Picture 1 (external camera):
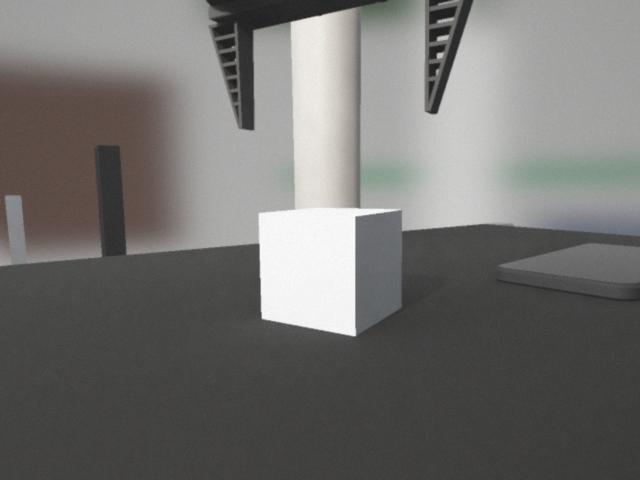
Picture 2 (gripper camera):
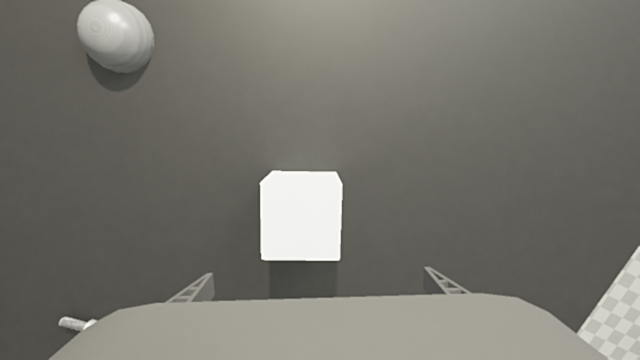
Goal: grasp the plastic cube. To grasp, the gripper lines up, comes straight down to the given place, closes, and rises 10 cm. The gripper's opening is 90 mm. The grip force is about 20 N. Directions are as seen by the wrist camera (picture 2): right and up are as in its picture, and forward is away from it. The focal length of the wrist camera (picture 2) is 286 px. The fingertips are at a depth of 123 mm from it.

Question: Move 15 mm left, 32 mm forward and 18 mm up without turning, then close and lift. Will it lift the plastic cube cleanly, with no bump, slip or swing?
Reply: No.
